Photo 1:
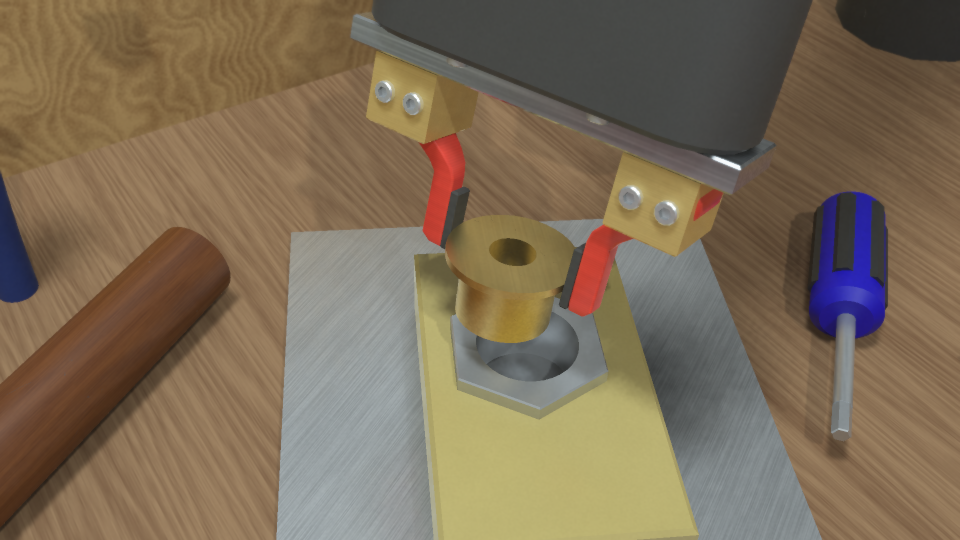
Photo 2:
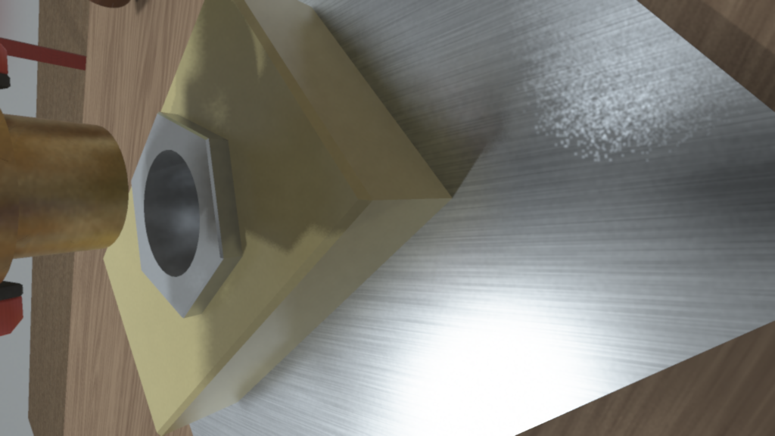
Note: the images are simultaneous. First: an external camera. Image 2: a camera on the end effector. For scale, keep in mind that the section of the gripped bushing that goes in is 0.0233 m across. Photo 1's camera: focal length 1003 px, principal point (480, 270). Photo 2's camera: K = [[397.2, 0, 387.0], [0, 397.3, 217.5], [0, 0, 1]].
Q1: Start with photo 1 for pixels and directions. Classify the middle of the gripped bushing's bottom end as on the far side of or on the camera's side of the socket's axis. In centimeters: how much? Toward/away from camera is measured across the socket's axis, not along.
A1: Camera's side, 0.1 cm

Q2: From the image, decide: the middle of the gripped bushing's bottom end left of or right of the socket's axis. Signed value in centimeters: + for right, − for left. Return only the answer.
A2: -0.7

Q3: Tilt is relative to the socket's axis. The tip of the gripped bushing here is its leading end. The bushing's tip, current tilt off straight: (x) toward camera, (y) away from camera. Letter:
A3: x

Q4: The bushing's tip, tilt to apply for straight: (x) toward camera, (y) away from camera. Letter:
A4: y

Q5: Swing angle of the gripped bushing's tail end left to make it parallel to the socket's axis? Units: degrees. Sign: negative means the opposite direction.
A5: 4
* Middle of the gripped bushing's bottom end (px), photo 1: (502, 311)
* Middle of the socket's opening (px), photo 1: (527, 342)
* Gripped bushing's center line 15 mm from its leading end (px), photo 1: (511, 262)
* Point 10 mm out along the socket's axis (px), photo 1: (530, 314)
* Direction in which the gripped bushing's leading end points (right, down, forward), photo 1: [-0.12, 0.80, 0.58]
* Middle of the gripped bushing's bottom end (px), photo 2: (95, 187)
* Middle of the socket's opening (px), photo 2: (169, 213)
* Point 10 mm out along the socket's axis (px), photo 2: (112, 216)
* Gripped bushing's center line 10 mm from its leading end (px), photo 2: (27, 187)
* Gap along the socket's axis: 1.1 cm
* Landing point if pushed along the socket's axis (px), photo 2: (159, 187)
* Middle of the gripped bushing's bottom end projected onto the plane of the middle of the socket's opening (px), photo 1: (500, 343)
